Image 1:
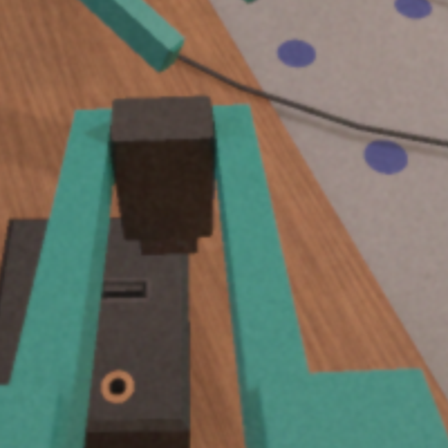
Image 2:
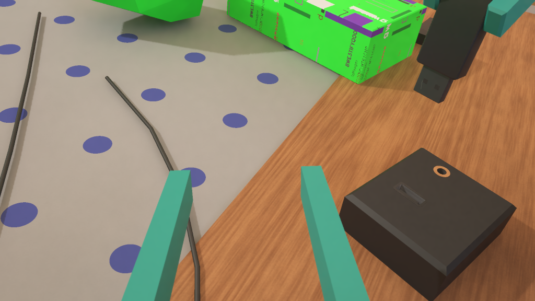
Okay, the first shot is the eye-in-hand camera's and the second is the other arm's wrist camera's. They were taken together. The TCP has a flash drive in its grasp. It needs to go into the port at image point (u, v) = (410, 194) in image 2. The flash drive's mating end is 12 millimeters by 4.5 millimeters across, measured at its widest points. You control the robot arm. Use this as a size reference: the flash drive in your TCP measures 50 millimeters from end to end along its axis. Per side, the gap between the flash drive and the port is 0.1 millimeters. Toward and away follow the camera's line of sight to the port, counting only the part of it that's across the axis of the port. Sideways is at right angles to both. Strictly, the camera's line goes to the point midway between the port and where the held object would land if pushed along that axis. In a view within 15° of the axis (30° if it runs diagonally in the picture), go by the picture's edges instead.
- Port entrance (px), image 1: (122,289)
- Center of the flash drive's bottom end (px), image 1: (169,245)
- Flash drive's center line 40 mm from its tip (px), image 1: (163,147)
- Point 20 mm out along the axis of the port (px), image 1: (117,248)
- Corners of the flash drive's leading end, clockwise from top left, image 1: (141,236), (197,234), (198,254), (141,256)
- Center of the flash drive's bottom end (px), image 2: (428,95)
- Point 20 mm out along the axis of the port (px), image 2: (425,158)
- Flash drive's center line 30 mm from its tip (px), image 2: (459,24)
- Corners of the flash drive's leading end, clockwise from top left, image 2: (412,89), (418,87), (443,101), (438,103)
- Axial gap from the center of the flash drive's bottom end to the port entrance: 39 mm
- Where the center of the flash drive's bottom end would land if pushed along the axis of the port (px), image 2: (400,167)
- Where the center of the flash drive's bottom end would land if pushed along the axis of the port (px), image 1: (173,329)
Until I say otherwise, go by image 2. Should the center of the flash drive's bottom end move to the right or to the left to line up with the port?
Right
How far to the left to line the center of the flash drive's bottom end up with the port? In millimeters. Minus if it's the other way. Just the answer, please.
-8
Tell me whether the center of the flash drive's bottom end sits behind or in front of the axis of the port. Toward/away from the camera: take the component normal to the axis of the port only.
Behind
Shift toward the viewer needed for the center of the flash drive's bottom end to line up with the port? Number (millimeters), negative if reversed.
15
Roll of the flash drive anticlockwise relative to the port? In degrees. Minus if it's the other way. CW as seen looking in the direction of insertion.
2
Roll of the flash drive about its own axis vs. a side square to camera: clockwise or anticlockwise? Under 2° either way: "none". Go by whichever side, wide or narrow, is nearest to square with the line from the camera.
Clockwise
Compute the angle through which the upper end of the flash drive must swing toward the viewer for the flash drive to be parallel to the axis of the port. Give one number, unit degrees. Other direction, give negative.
6
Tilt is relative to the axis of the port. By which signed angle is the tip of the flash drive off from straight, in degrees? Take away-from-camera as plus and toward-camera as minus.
-6°
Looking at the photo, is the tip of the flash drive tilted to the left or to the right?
To the left.
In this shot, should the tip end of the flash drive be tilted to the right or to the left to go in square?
It should be tilted to the right.
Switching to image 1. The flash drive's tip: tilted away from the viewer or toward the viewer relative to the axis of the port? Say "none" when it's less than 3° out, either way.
Away
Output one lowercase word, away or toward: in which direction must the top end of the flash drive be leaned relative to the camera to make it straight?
away
